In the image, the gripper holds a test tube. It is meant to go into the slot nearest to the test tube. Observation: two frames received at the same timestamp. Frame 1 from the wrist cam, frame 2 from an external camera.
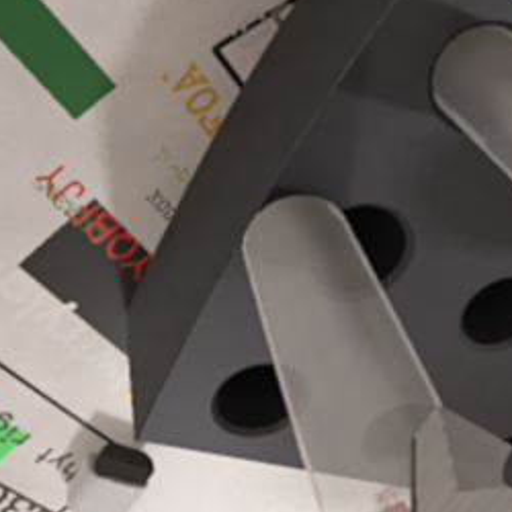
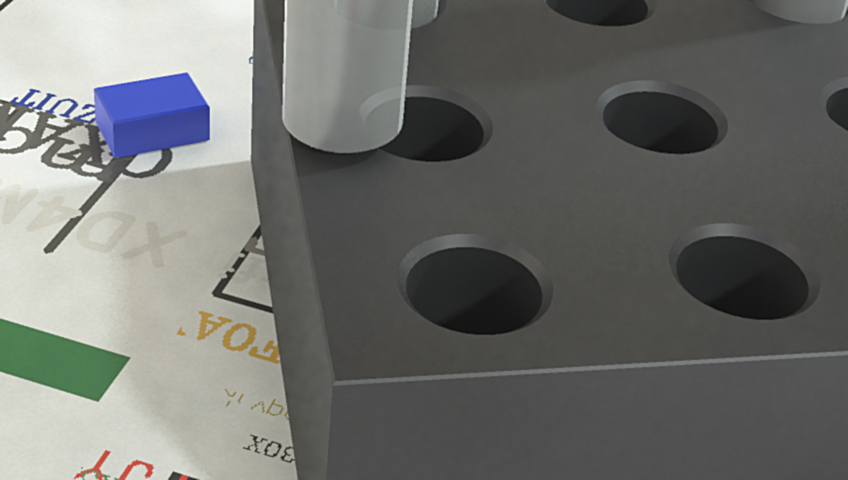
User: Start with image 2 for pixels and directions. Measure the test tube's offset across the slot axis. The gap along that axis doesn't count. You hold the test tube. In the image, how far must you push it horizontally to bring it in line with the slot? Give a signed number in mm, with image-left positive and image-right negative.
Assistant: -16 mm
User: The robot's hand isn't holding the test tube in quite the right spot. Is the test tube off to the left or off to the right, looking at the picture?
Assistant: It's off to the left.
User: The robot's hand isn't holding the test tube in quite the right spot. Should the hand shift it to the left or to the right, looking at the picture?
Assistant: It should shift it to the right.
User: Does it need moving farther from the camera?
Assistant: Yes.
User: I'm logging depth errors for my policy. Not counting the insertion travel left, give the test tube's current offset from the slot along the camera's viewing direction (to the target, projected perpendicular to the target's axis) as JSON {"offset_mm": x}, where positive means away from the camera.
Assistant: {"offset_mm": -5}
